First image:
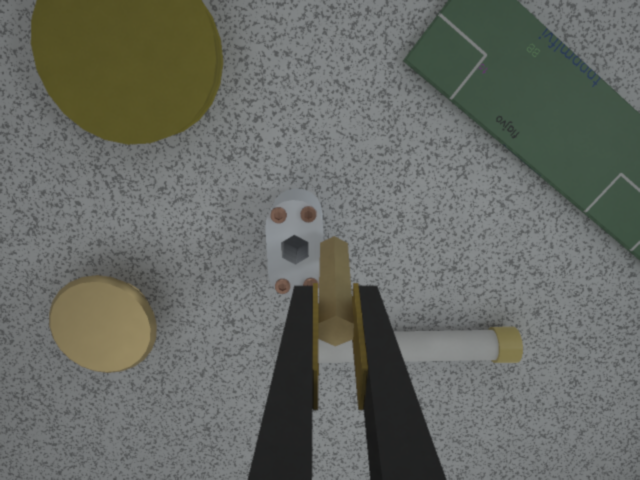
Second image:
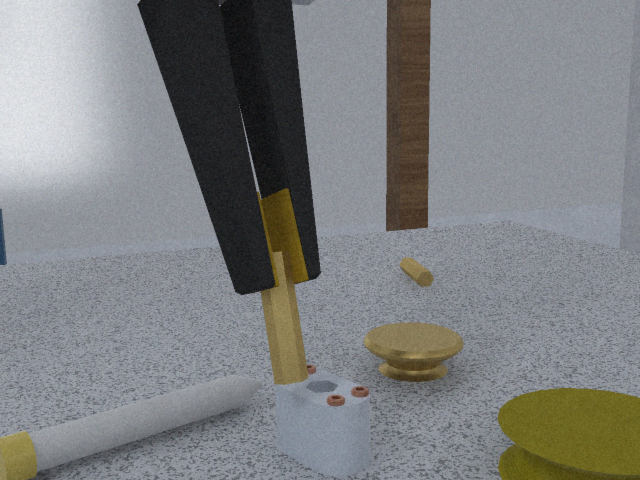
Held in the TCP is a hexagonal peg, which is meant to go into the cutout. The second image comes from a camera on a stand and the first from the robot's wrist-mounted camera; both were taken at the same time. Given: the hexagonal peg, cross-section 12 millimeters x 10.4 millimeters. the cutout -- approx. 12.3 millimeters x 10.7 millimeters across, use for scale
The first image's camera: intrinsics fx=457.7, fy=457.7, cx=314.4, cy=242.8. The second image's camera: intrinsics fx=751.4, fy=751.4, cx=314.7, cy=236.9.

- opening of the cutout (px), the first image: x=294, y=249
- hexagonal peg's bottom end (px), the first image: x=333, y=249
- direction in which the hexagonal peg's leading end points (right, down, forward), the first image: [0.02, -0.52, 0.85]
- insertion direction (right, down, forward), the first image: [0.00, -0.29, 0.96]
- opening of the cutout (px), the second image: x=322, y=386
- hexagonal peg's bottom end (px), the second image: x=291, y=381
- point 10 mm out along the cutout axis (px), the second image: x=321, y=360
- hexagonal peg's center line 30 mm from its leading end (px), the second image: x=278, y=295
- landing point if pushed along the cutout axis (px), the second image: x=292, y=398
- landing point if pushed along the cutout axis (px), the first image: x=333, y=244
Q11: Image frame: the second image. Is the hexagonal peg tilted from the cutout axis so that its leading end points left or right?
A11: right
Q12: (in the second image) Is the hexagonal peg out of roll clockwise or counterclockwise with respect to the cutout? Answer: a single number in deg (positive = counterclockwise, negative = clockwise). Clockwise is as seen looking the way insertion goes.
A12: -2
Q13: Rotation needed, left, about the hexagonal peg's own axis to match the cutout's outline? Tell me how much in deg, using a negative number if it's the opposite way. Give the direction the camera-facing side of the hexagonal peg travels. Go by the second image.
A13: -2
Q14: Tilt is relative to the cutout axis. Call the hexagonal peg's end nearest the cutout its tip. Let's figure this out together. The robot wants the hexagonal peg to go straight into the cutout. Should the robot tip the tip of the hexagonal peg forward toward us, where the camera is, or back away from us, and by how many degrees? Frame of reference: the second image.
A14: Back away from us, 13 degrees.
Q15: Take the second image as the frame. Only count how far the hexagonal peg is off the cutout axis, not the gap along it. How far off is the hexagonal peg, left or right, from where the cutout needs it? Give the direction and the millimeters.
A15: 10.7 mm left
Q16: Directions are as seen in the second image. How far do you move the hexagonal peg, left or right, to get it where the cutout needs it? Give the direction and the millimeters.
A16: 10.7 mm right
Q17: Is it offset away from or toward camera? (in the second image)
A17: Toward
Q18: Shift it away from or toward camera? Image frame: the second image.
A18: Away
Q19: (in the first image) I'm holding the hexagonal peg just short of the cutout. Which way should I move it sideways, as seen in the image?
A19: Left.
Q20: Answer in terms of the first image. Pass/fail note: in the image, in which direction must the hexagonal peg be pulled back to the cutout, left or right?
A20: Left
